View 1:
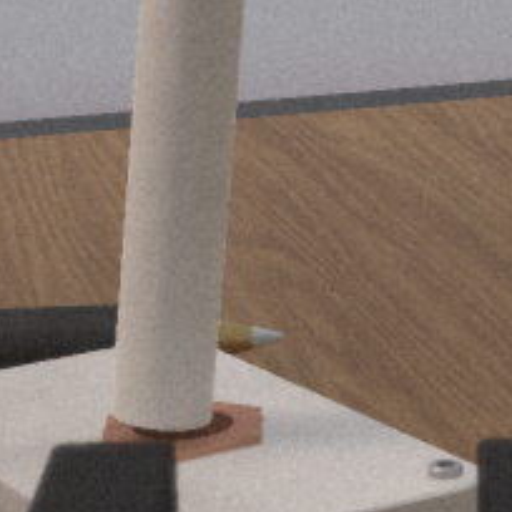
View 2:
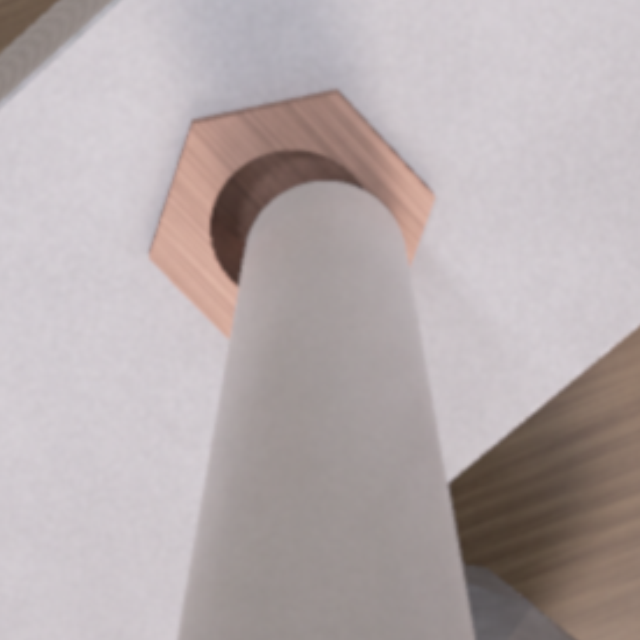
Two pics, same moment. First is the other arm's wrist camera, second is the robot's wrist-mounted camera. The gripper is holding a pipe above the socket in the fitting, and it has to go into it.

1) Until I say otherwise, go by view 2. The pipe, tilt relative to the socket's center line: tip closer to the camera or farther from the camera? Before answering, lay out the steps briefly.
If it were straight, the pipe would be seen about 20° from end-on
It's seen about 13° from end-on
Its back end leans 20 - 13 = 7° closer to the camera, so its tip points farther from the camera
Answer: Farther

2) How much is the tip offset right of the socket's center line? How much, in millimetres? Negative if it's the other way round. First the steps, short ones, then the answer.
Tip at (325, 260), socket at (291, 228)
Gap along the axis ≈ 2.1 mm
Pushed straight in, it lands at (324, 252)
Its miss has a component of 29.5 px right
Scale that way ≈ 11.47 px/mm
Offset = 29.5 / 11.47 = 2.6 mm
Answer: 2.6

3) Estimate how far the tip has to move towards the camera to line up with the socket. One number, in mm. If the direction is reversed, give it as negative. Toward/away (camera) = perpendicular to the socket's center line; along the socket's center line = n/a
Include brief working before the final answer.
View 2: tip at (325, 260), socket at (291, 228)
View 1: tip at (161, 415), socket at (183, 424)
Let g be the gap along the axis, d the offset away from view 2's camera, and s the offset to the right in view 2
s ≈ 2.6 mm
In view 2 it looks 3.1 mm out along the axis: 0.33 g + 0.94 d - 0.02 s = 3.1
In view 1 it looks 1.4 mm out along the axis: 0.95 g + 0.04 d - 0.29 s = 1.4
Solving: g = 2.2 mm, d = 2.6 mm
Answer: 2.6
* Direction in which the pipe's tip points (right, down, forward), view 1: [-0.08, 0.97, 0.21]
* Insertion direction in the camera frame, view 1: [0.06, 0.97, 0.23]
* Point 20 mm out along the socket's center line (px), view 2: (300, 313)
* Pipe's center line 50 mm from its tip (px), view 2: (325, 439)
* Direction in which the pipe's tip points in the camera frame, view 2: [0.00, -0.16, 0.99]
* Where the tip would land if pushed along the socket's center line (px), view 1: (162, 430)

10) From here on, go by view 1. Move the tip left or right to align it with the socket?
Right

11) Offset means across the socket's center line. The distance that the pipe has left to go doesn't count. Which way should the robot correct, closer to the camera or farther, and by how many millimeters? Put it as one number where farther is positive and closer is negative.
+2.1 mm

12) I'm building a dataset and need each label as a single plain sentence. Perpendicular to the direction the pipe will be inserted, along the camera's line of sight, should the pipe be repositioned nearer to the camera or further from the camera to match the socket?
It should be repositioned further from the camera.

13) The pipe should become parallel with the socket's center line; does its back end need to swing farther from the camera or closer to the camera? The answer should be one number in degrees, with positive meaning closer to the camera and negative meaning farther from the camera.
1
